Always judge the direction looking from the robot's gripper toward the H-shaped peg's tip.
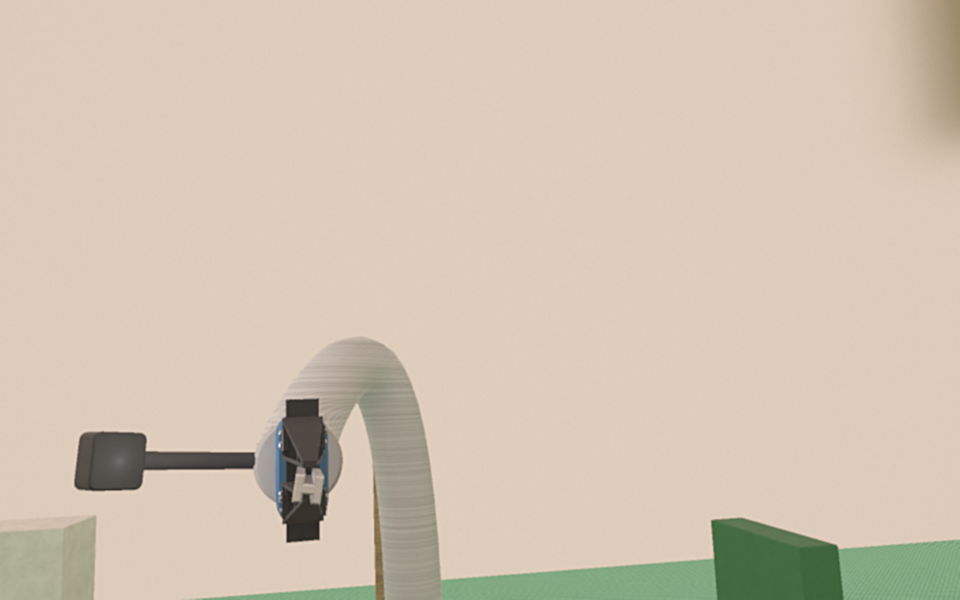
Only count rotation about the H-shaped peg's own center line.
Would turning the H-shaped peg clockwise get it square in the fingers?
Yes
